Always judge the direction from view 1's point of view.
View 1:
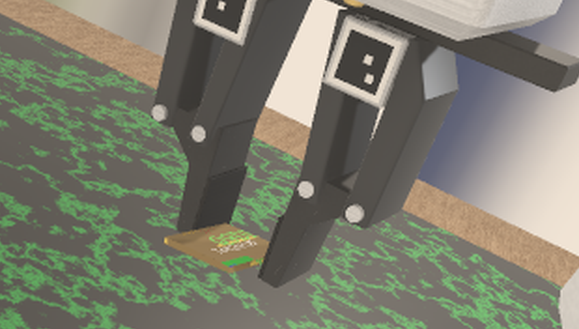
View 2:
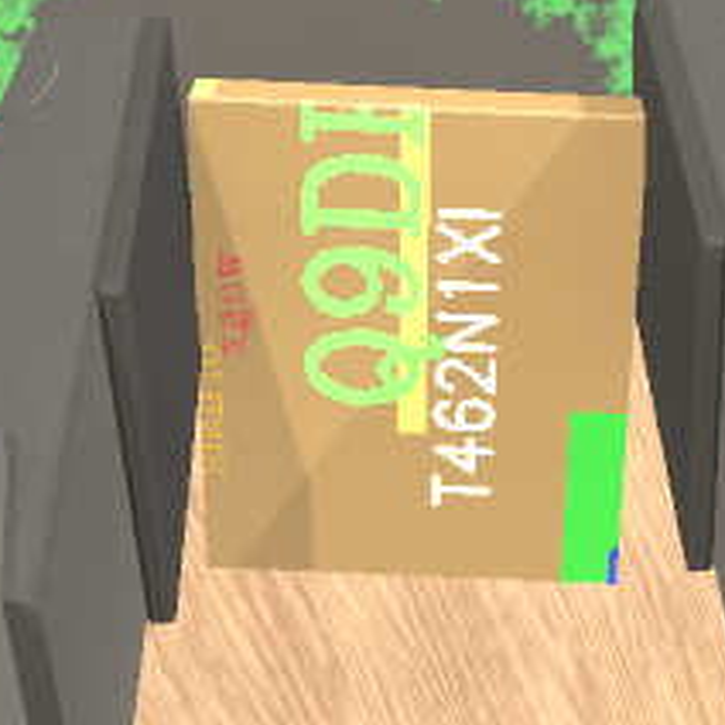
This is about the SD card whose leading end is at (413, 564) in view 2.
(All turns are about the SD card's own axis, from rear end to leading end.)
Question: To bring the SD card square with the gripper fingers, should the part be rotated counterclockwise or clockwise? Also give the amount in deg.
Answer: Clockwise, 7°
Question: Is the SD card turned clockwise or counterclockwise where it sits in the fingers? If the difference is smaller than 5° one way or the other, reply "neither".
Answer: Counterclockwise
